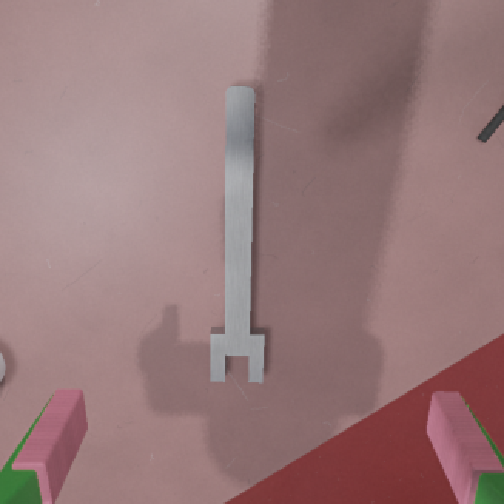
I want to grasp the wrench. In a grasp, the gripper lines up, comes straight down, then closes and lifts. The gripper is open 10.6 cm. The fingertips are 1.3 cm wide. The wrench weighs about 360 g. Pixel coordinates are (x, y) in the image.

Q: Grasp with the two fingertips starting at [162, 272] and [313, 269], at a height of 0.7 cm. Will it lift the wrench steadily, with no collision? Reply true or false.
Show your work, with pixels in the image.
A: Way in: clear.
The fingers overlap it by 0.3 cm from their tips.
Width at the pads: 1.8 cm
Once gripped, the pads press on it head-on.
Weight: about 360 g
Center of mass: [238, 260], 0.7 cm horizontally from the middle of where it's gripped
The pads can hold that.
Answer: true
